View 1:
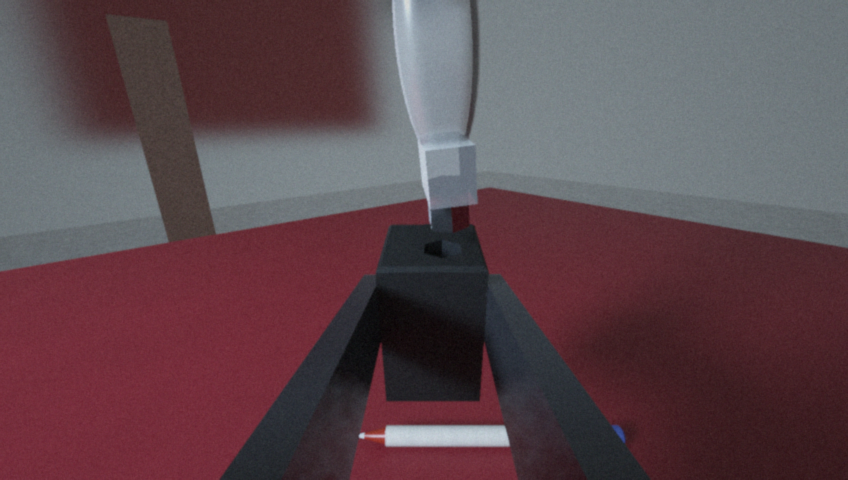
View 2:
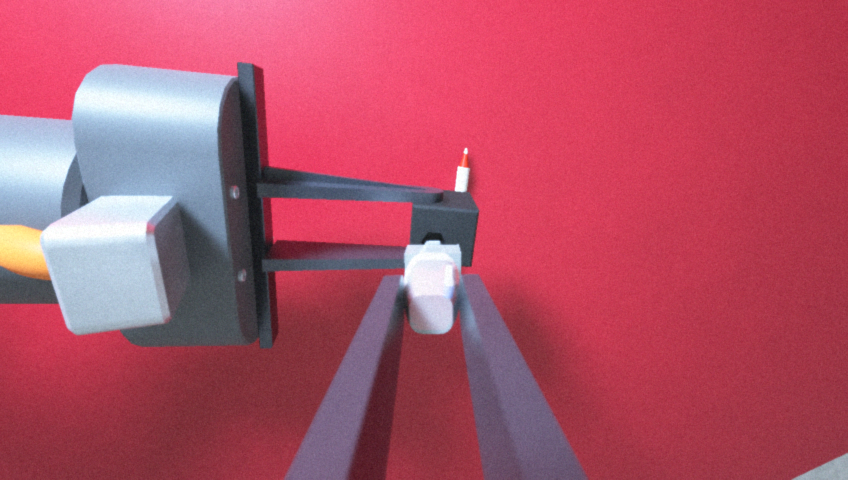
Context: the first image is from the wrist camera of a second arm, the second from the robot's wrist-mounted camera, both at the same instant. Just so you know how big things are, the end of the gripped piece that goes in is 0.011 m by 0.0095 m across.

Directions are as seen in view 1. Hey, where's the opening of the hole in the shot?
[442, 248]
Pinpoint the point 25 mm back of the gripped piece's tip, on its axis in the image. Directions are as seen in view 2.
[432, 270]
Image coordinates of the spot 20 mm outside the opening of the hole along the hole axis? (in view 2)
[433, 259]
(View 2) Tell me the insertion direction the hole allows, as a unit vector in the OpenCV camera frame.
[0.02, -0.32, 0.95]
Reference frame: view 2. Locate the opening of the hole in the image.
[433, 242]
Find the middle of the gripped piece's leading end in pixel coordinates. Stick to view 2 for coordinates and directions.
[433, 251]
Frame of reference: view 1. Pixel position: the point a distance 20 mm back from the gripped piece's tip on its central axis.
[443, 146]
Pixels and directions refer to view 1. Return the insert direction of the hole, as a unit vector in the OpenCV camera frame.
[0.02, 0.91, 0.41]
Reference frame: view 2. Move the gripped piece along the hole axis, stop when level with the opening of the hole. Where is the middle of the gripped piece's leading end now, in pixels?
[433, 246]
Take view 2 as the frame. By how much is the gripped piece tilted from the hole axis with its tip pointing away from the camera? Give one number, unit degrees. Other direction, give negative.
5
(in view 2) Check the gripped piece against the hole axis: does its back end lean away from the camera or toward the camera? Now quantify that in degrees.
5 degrees toward
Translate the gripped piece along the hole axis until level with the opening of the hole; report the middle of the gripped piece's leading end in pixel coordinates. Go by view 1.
[449, 248]
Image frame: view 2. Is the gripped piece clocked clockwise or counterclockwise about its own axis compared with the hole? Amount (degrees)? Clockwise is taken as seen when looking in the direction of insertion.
6 degrees counterclockwise
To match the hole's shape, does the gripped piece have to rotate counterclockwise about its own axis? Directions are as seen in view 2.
No
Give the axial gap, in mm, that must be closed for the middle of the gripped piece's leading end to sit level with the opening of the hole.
6.6 mm
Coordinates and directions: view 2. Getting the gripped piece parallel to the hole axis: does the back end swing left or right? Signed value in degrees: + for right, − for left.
1
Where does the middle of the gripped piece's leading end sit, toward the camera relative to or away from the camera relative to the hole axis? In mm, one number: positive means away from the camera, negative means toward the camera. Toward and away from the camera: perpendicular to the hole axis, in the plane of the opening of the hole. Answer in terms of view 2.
1.7
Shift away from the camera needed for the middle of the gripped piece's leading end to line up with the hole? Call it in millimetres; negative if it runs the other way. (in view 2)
-1.7
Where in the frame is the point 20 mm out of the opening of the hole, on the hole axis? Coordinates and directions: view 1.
[443, 173]
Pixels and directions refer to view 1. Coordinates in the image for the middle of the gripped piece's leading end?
[449, 225]
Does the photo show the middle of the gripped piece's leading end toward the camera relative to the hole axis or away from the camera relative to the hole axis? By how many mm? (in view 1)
0.2 mm away
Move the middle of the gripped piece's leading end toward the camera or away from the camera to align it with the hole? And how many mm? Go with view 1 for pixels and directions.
0.2 mm toward
